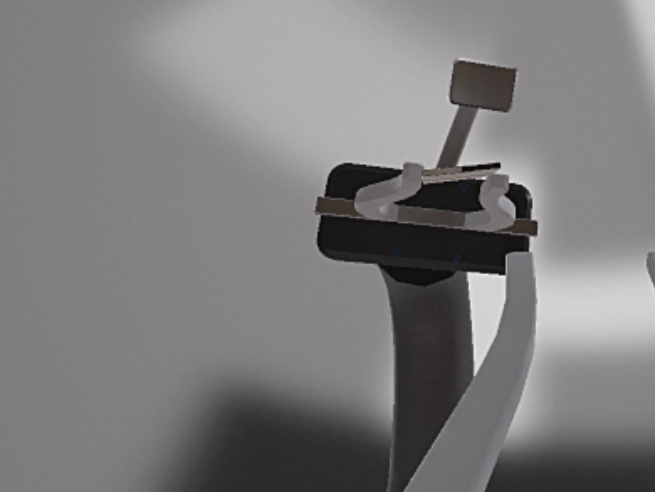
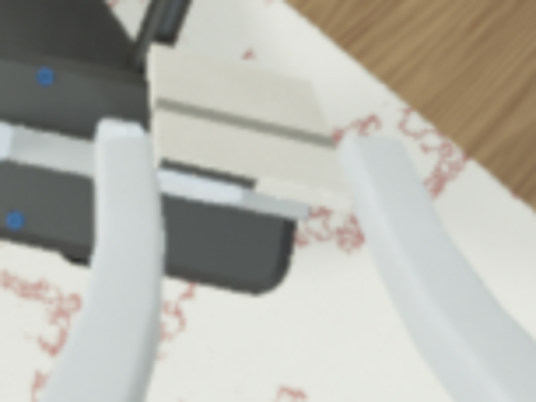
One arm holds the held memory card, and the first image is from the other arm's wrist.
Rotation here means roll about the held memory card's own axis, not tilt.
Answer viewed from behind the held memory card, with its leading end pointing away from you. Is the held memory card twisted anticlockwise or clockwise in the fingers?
clockwise
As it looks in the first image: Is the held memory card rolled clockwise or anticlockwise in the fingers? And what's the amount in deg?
13° anticlockwise
